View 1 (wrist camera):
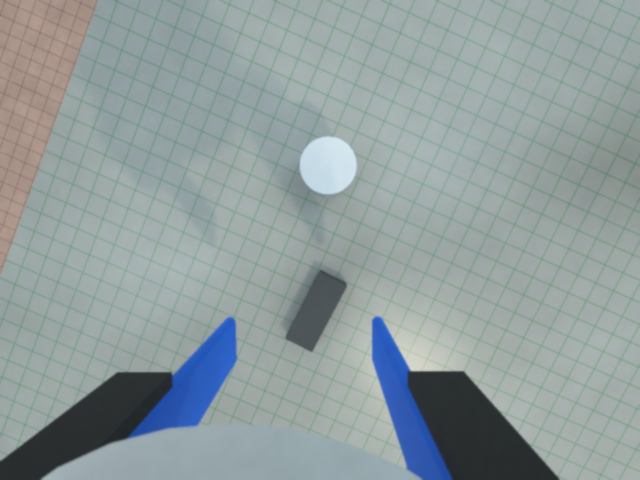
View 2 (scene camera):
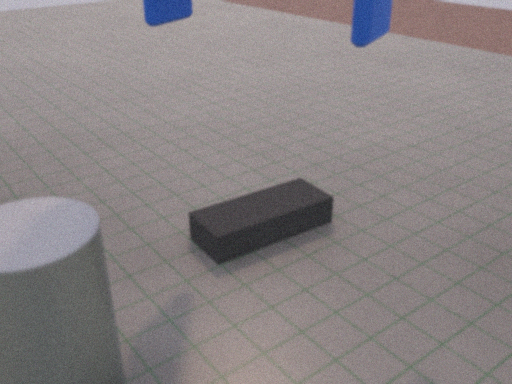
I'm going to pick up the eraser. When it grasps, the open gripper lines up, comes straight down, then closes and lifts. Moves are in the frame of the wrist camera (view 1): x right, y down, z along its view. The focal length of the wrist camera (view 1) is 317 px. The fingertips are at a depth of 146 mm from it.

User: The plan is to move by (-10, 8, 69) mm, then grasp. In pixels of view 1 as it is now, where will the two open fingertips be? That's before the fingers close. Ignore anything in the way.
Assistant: (249, 318) and (340, 318)

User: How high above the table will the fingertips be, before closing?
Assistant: 6 mm

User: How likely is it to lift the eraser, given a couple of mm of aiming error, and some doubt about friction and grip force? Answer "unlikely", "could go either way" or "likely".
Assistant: likely

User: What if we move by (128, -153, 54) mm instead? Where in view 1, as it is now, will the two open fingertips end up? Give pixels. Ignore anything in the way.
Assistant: (462, 71) and (561, 69)

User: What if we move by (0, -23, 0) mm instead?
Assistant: (237, 290) and (371, 289)
